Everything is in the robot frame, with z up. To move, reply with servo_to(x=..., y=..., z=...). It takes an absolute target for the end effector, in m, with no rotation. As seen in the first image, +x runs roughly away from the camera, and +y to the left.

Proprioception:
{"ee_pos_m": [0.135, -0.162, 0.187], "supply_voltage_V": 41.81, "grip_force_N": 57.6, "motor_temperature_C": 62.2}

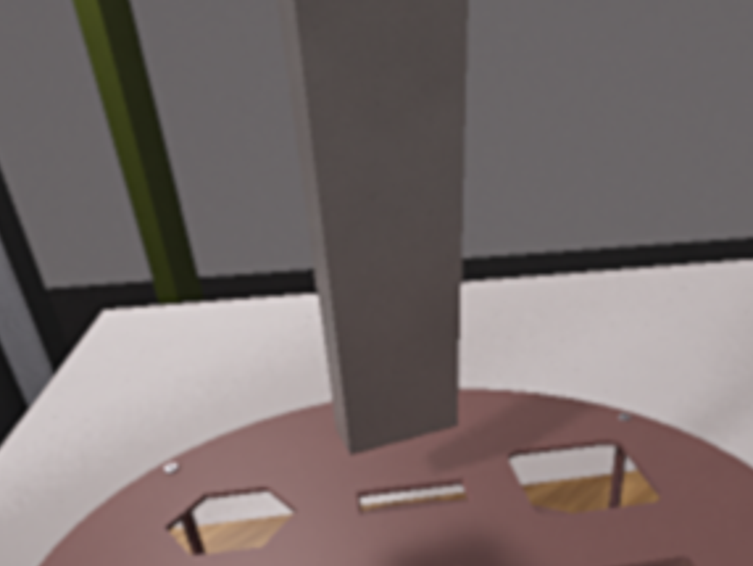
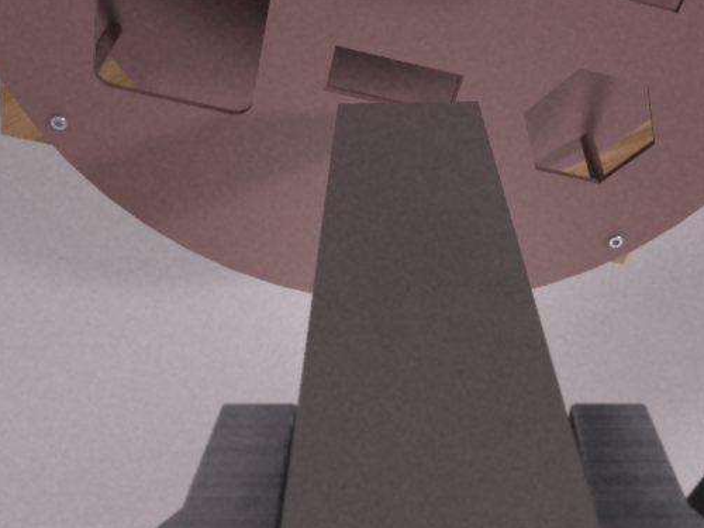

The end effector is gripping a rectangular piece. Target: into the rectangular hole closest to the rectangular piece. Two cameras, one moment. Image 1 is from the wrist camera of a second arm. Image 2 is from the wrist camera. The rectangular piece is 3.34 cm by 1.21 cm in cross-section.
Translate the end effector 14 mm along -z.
servo_to(x=0.135, y=-0.162, z=0.173)
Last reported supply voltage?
41.81 V
